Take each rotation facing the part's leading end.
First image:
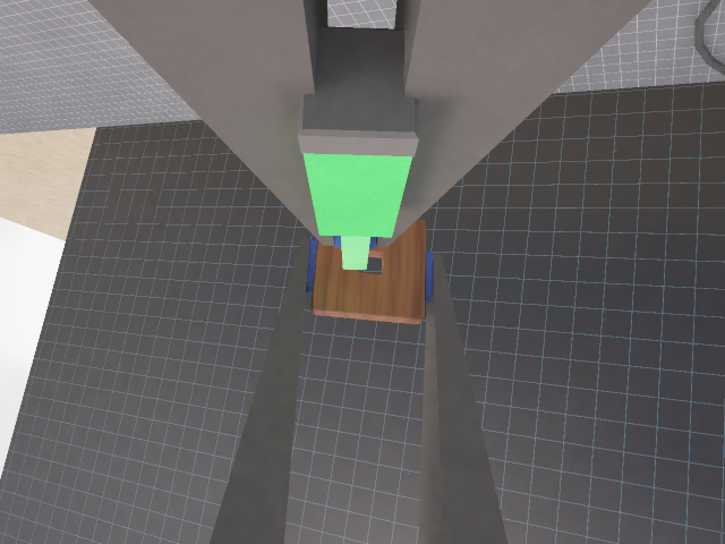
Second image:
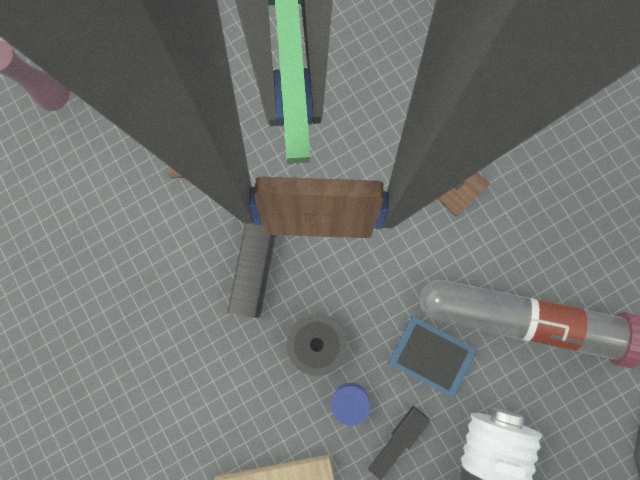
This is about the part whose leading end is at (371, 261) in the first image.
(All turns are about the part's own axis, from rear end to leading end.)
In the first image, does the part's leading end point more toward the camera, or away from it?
toward
